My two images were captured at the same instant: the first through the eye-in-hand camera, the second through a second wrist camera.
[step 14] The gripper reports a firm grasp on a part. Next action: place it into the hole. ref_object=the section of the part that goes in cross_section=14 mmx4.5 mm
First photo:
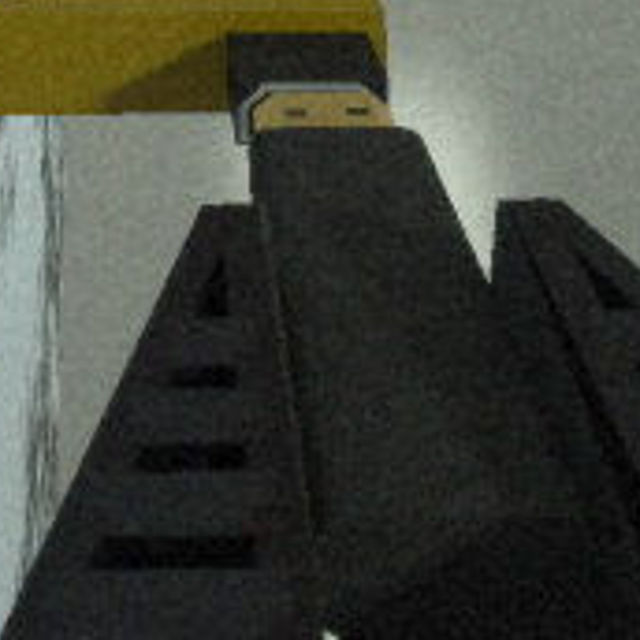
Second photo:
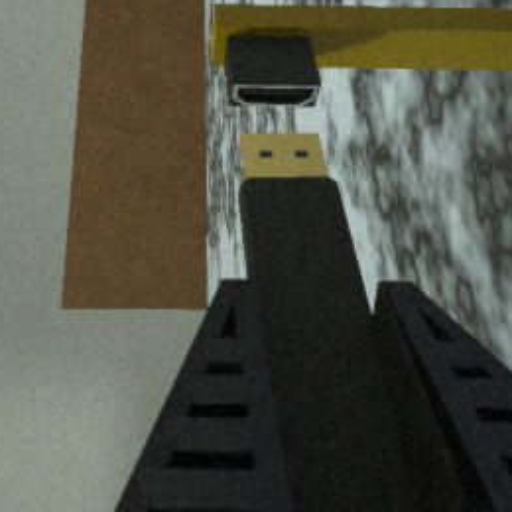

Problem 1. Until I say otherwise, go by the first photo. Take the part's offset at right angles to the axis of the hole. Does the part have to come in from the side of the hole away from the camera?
No
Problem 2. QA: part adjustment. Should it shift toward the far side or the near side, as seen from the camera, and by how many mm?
Far side, 3.3 mm
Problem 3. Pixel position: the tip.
x=321, y=113
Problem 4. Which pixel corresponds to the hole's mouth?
x=312, y=113
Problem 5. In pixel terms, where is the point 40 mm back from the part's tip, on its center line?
x=415, y=434
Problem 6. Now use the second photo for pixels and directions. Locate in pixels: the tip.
x=277, y=139
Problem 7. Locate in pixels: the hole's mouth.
x=274, y=96
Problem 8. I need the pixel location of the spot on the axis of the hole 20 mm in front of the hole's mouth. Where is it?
x=292, y=201
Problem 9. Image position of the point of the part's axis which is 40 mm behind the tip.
x=331, y=430
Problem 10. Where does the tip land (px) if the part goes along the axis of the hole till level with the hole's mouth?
x=272, y=107
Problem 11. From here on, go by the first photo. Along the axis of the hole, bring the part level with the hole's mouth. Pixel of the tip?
x=311, y=80
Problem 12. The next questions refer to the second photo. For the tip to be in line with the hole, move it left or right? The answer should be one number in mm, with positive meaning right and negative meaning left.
0.7
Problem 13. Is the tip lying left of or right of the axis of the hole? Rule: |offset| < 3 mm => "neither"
neither
